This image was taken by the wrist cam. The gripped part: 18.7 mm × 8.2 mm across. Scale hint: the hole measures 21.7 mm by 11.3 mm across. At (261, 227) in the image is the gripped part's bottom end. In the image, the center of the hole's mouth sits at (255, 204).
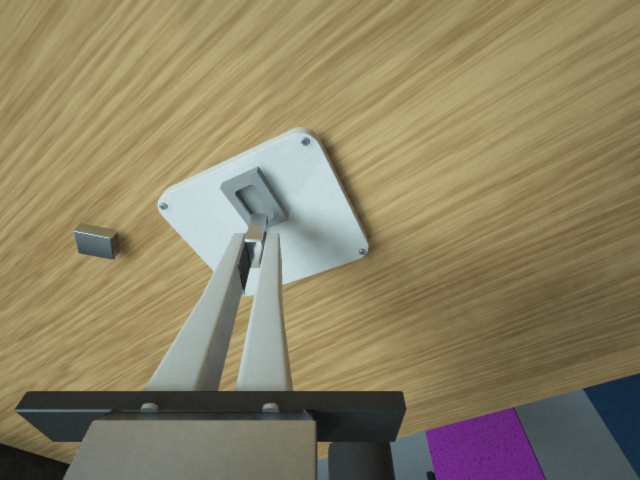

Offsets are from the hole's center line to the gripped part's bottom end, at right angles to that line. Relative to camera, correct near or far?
Near
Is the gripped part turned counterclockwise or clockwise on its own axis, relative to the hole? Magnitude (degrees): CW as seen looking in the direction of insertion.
25° clockwise
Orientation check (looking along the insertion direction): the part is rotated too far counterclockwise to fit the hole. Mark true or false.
False
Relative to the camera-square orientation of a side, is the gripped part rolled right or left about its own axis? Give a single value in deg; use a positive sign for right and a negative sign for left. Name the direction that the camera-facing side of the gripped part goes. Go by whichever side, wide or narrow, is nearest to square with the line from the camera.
-15
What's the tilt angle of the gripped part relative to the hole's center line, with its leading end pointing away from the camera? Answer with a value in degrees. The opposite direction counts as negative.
-2
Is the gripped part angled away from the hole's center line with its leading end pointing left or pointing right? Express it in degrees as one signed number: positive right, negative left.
-1
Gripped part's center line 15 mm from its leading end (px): (257, 246)
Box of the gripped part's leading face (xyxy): [252, 213, 269, 239]
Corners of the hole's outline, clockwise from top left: (234, 192), (253, 184), (274, 216), (256, 223)
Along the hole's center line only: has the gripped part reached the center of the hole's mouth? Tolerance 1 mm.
No
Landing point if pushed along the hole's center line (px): (263, 216)
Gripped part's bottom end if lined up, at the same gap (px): (252, 215)
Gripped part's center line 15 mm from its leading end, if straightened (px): (257, 245)
